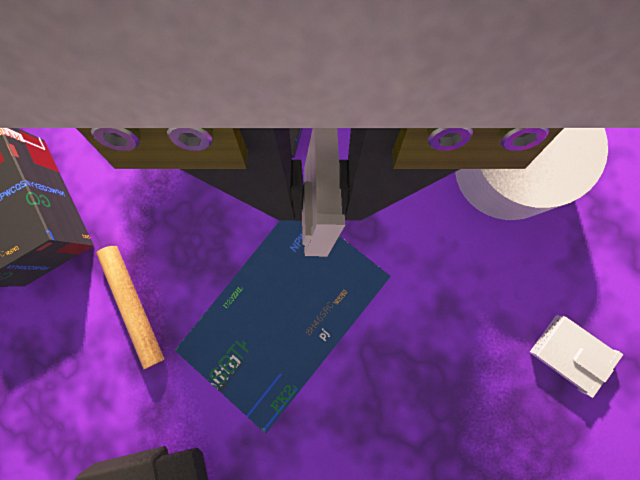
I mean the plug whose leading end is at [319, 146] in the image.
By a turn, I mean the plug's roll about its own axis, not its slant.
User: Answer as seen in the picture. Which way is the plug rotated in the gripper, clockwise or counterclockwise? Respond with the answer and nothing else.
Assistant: Clockwise

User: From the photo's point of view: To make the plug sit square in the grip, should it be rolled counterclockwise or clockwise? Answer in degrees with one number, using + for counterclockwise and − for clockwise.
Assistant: +8.7
